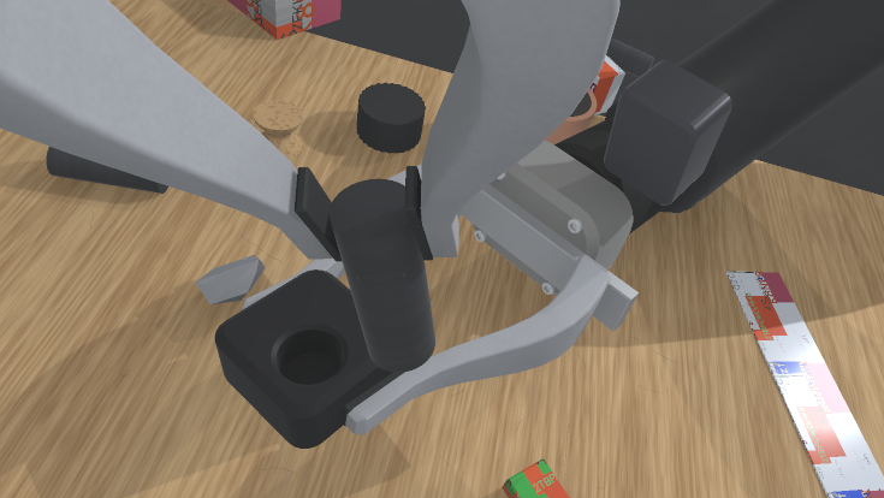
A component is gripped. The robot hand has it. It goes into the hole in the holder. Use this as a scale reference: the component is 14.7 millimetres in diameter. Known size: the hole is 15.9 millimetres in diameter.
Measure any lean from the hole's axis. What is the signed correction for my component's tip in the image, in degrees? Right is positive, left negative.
-10°

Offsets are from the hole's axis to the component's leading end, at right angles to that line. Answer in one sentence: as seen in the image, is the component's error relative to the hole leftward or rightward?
Its error is rightward.

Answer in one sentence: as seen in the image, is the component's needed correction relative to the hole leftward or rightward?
Its needed correction is leftward.

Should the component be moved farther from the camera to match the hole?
Yes

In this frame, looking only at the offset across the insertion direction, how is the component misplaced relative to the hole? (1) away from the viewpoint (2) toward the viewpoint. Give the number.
2

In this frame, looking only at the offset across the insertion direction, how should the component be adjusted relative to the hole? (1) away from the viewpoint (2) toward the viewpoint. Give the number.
1
